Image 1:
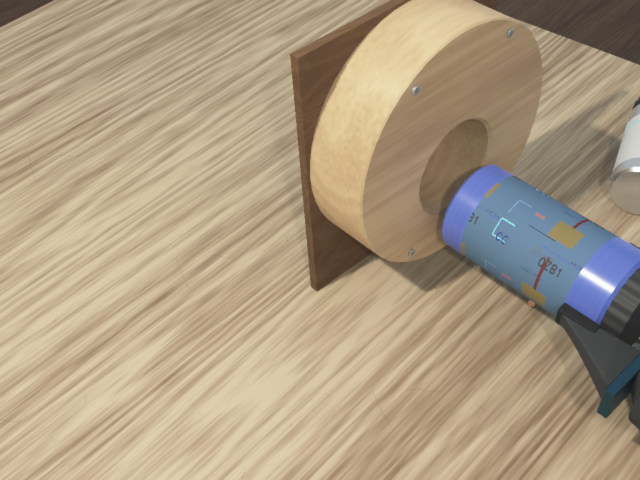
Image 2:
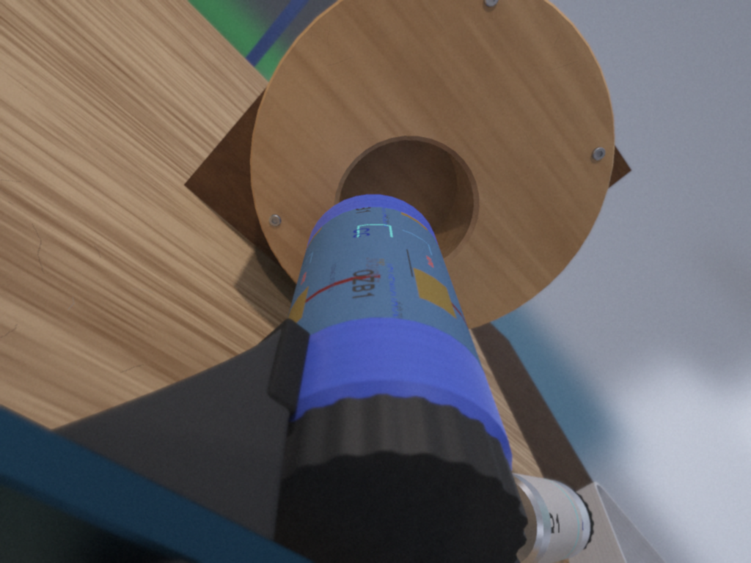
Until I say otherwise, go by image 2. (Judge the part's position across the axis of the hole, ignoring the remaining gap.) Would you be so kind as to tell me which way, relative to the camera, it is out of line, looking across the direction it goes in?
Away from the camera
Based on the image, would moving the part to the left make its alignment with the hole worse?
Yes
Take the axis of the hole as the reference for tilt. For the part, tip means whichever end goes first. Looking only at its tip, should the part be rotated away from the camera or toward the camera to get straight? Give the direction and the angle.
Away from the camera, 3°
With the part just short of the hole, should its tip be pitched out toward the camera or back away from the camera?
Back away from the camera
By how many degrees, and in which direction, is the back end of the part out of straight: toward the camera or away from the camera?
3°, away from the camera
